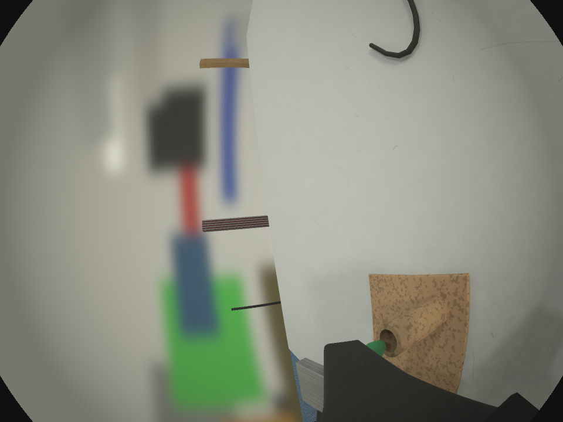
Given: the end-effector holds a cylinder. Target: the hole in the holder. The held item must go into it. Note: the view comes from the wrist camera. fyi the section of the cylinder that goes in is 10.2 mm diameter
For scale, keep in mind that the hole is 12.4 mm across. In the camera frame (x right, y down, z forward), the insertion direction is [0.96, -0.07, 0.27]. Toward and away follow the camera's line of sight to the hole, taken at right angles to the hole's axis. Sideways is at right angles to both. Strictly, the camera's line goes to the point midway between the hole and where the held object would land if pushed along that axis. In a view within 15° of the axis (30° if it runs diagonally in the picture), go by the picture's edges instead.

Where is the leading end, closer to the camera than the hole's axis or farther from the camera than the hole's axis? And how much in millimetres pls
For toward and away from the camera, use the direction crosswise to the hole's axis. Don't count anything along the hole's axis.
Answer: farther, 3.7 mm
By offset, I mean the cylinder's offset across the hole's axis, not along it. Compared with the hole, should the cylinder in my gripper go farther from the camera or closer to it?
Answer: It should go closer to the camera.
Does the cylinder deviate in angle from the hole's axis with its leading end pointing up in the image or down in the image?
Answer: up
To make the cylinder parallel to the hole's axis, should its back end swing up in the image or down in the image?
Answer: up
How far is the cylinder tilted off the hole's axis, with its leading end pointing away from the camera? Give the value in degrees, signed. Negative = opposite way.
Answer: 13.9
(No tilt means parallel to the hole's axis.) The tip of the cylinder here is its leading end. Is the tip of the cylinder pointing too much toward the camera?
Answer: No
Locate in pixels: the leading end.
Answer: (380,345)
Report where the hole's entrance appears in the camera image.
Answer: (388,340)
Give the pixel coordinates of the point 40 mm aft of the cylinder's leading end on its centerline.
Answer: (319,391)
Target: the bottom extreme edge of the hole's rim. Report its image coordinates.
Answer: (393,351)
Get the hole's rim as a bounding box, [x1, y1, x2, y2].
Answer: [379, 329, 396, 352]
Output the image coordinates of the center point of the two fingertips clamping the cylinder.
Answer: (337,371)
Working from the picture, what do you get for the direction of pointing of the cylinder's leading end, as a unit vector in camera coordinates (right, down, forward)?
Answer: [0.83, -0.02, 0.55]
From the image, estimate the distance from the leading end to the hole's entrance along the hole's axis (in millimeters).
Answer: 2.3 mm
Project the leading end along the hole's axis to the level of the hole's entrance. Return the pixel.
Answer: (384,343)
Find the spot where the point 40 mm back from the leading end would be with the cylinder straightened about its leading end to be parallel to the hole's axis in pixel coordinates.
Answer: (302,375)
